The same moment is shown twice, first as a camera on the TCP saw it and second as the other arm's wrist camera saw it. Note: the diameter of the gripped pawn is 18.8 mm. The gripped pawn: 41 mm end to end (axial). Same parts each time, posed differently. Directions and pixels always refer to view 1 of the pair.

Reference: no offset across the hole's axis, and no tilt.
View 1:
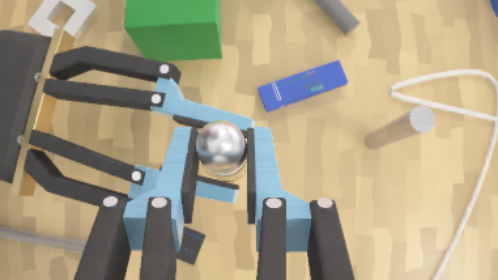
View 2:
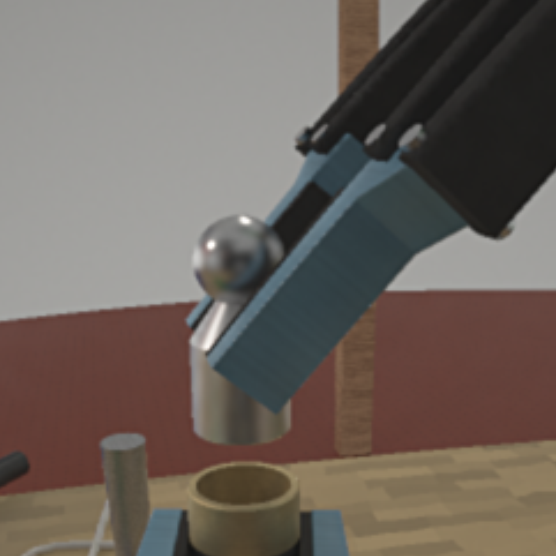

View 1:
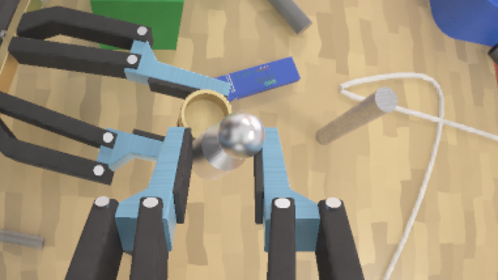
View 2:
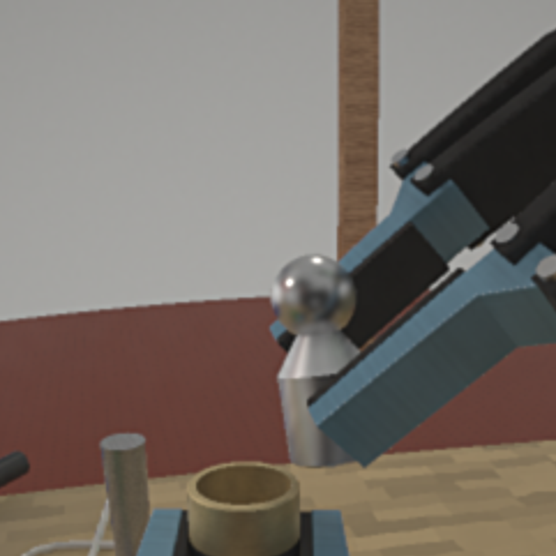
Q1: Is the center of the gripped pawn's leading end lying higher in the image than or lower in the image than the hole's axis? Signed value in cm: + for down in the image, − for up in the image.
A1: 1.9
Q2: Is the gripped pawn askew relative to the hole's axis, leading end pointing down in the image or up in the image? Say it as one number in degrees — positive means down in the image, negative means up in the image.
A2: 6
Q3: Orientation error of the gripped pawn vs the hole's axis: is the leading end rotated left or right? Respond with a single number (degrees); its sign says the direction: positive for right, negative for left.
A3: -13
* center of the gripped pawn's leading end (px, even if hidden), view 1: (208, 158)
